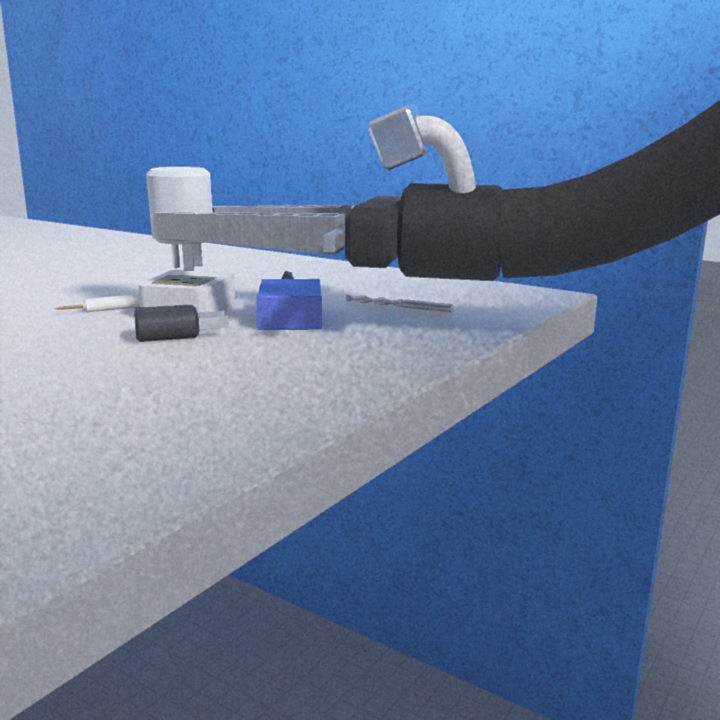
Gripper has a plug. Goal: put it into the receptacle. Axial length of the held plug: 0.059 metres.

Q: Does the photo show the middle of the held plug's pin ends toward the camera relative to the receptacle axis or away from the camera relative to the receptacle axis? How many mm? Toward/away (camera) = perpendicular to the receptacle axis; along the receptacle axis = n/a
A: Hard to tell from this view: somewhere between 7.0 mm toward and 7.0 mm away. A closer look or another angle would help.
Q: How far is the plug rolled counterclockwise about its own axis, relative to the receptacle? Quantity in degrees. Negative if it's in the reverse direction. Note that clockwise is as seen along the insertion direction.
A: 0
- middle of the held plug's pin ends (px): (185, 268)
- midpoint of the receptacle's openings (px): (184, 280)
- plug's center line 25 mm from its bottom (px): (182, 227)
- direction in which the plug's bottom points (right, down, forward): [0.00, 0.94, 0.34]
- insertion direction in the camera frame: [-0.01, 0.95, 0.31]
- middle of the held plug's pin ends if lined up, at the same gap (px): (183, 268)
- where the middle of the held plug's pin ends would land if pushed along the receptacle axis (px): (186, 279)
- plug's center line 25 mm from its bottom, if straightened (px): (183, 226)
